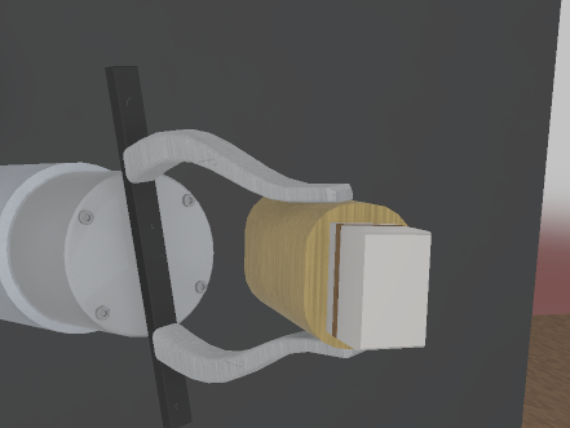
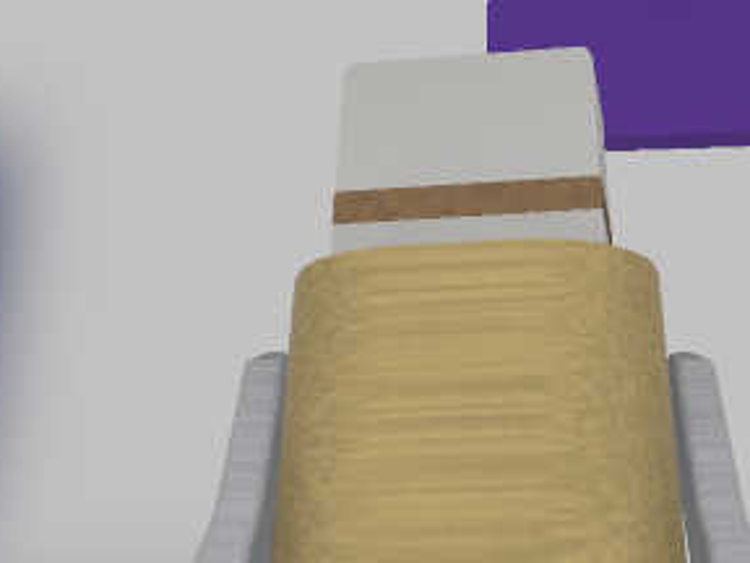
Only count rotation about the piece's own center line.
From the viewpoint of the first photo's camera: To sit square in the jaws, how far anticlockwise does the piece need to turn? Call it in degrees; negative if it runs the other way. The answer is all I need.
9
